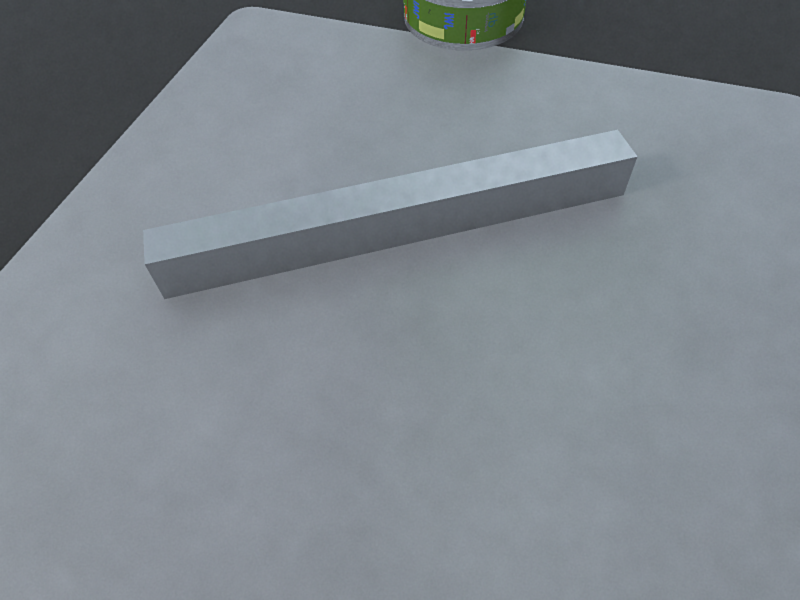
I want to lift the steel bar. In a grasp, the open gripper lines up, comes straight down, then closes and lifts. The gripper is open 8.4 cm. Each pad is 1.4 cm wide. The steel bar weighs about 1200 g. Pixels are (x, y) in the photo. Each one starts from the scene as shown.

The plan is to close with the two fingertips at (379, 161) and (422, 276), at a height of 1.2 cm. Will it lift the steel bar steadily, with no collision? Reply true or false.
true

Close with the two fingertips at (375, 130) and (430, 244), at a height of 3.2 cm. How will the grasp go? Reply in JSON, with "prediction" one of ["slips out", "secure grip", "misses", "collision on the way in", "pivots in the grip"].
{"prediction": "misses"}

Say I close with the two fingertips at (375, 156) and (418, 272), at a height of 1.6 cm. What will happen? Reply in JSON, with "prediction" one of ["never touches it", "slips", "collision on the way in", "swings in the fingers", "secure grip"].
{"prediction": "secure grip"}
